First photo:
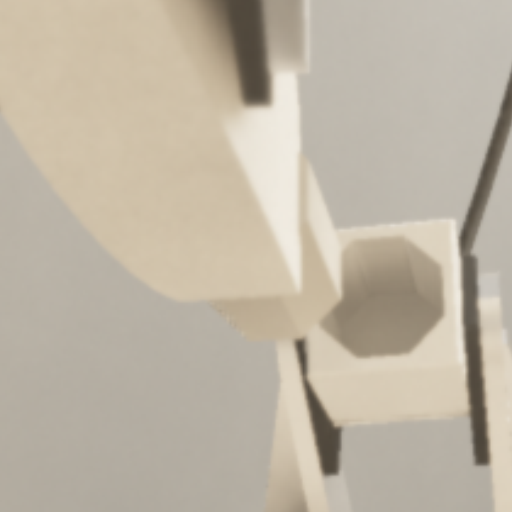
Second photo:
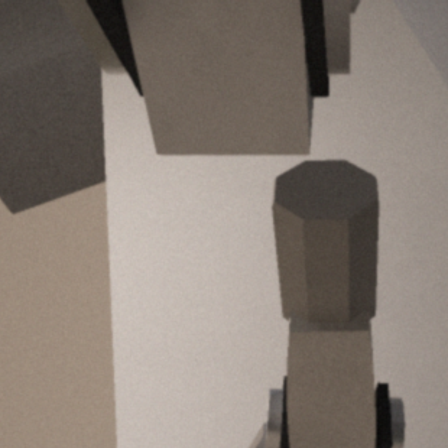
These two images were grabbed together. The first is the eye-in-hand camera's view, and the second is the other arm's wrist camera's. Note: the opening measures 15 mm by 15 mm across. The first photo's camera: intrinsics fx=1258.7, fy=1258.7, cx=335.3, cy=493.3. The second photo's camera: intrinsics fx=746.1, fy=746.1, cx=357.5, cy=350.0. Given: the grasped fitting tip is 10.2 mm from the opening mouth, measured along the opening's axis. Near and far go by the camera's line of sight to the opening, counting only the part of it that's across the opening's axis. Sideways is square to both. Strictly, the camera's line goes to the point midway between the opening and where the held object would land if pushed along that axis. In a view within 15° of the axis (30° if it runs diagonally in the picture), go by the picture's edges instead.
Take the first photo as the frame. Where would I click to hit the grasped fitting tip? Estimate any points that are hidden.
(277, 280)
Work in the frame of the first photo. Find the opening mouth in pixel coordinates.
(380, 296)
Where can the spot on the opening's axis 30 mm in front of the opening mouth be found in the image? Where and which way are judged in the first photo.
(344, 182)
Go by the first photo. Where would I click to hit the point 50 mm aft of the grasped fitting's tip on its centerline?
(144, 24)
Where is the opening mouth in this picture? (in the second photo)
(241, 117)
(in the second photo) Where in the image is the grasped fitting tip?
(325, 188)
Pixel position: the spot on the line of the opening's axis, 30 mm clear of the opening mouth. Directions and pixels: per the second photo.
(262, 289)
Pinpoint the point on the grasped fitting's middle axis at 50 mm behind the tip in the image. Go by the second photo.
(332, 412)
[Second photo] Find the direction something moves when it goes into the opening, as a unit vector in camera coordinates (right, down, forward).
[0.00, -0.68, -0.74]
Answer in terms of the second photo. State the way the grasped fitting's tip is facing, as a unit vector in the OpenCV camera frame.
[0.00, -0.68, -0.74]
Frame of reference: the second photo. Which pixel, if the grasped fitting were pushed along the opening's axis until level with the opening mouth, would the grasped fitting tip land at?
(323, 121)
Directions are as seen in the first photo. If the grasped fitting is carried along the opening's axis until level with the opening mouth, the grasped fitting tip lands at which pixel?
(293, 312)
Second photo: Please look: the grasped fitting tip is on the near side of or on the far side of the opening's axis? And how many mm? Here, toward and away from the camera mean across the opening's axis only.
near side, 2.1 mm
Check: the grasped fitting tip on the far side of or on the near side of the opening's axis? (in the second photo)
near side
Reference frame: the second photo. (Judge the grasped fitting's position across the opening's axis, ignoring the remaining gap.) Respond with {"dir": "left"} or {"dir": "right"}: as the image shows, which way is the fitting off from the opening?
{"dir": "right"}
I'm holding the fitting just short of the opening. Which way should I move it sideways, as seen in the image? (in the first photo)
Right.
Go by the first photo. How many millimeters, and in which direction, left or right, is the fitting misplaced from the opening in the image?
10.2 mm, left
